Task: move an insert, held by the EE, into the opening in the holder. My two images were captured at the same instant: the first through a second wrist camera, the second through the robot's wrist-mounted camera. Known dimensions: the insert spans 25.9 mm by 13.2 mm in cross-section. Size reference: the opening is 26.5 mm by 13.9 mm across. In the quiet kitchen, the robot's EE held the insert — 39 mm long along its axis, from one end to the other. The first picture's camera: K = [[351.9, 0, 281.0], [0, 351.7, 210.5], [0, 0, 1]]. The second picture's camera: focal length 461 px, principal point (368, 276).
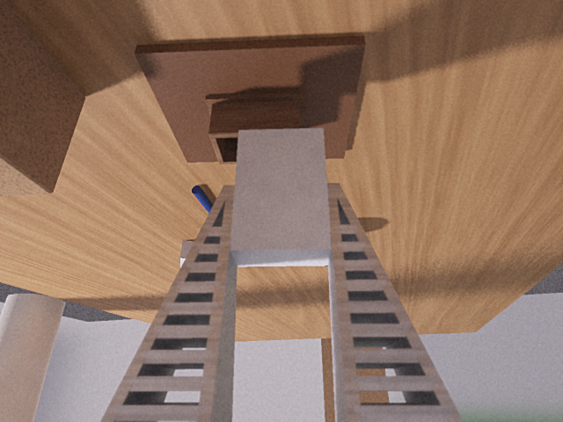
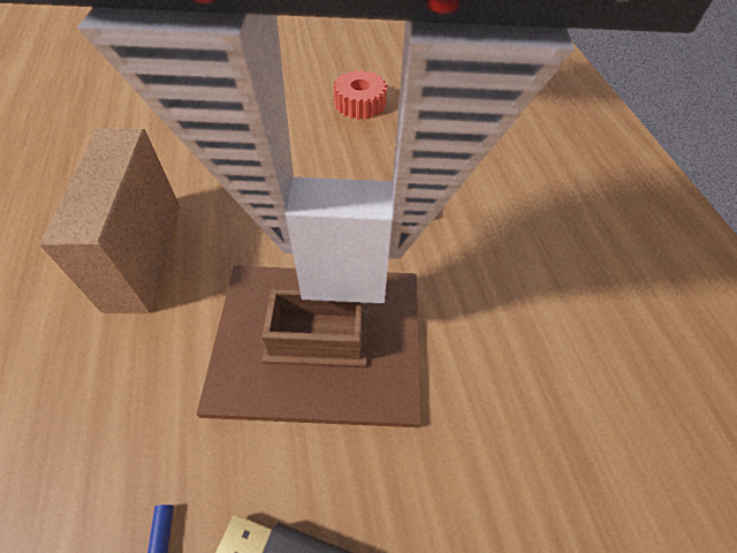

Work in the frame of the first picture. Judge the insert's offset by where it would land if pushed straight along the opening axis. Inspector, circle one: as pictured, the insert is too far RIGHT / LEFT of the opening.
Right
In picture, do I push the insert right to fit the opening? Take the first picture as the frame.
No
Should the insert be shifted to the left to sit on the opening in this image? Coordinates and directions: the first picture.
Yes
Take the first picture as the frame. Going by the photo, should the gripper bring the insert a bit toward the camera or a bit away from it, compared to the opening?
A bit away from the camera, 9.9 mm.
